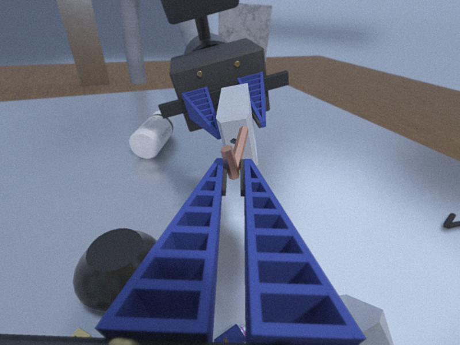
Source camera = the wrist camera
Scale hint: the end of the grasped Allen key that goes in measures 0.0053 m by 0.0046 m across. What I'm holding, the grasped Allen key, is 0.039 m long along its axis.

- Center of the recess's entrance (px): x=234, y=142
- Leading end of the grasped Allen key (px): x=244, y=129
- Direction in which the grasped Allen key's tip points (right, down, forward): [0.18, -0.65, 0.74]
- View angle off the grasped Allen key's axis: 32 degrees
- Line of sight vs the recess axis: 32 degrees
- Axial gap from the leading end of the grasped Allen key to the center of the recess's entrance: 9 mm
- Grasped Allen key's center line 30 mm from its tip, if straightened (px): x=244, y=161
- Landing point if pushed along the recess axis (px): x=244, y=121
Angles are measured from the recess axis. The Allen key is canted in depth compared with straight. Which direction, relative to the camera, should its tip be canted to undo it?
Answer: Away from the camera
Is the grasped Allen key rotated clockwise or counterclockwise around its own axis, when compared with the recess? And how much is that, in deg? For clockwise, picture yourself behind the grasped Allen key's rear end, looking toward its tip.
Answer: Hard to tell from this view: somewhere between 12 degrees clockwise and 21 degrees counterclockwise. A closer look or another angle would help.
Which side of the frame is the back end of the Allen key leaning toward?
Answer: Left
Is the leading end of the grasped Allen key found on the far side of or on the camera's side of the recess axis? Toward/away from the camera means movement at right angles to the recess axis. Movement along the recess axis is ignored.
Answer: Camera's side
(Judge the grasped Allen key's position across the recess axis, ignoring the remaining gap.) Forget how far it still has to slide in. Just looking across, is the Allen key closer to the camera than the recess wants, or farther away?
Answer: closer
